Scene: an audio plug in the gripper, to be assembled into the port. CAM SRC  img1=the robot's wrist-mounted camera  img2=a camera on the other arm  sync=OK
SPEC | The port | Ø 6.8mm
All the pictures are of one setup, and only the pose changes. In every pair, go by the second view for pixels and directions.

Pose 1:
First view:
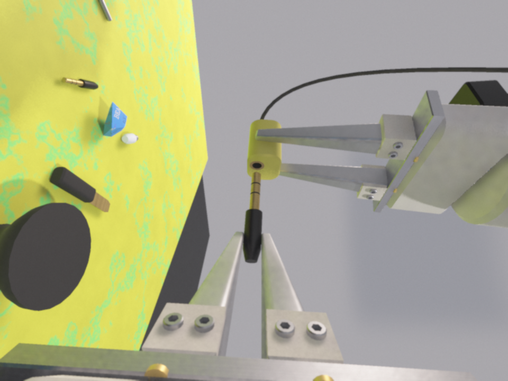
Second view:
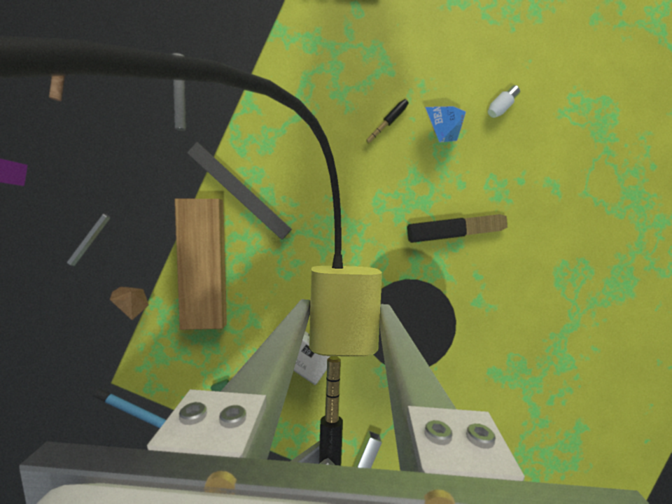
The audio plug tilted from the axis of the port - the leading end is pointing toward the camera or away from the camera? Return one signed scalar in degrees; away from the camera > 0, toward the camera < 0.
0

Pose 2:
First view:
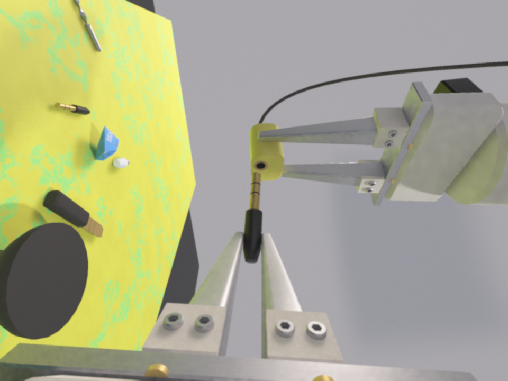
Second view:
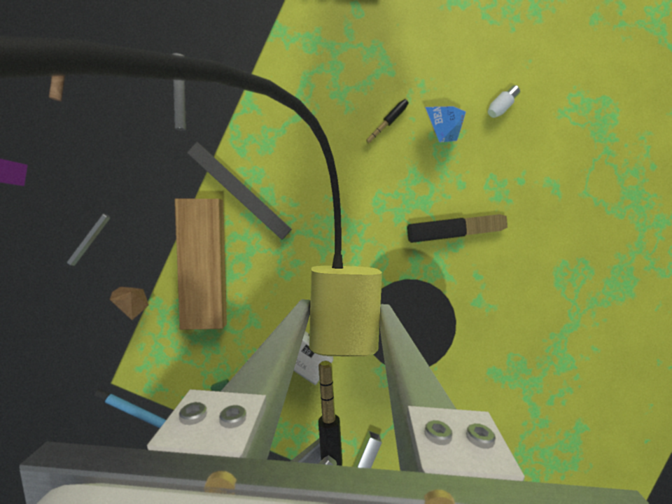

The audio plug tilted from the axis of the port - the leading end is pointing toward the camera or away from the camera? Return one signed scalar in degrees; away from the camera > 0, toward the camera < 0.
-5

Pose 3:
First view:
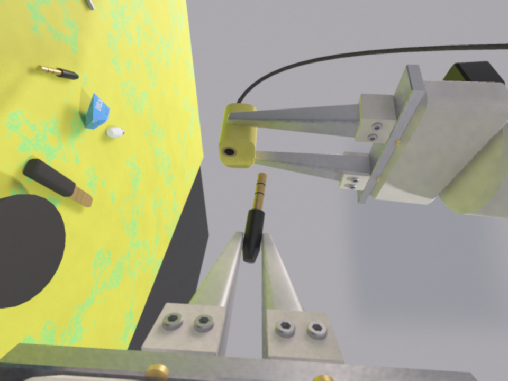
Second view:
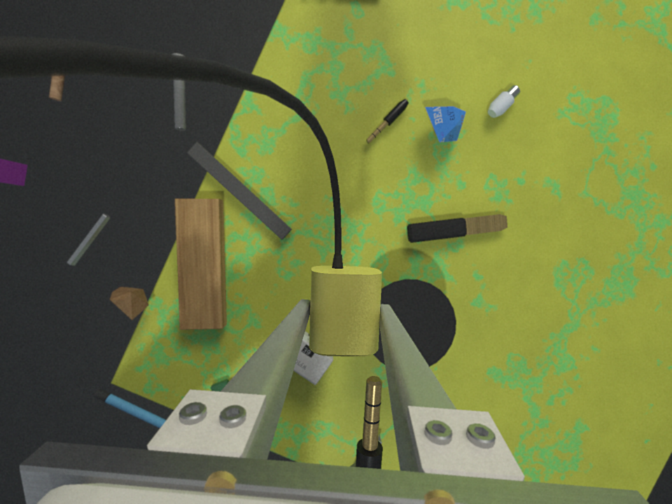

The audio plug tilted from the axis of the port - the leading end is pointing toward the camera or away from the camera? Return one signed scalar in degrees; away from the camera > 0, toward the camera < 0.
-5

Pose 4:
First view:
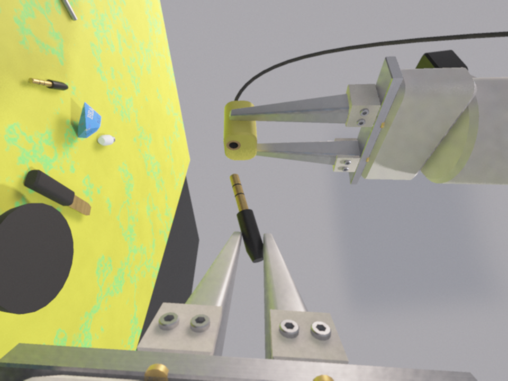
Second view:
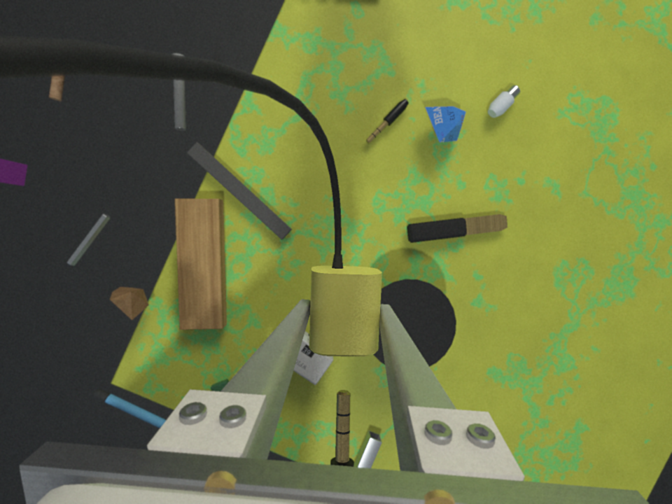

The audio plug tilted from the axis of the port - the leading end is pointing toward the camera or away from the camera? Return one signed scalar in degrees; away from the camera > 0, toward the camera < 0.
13
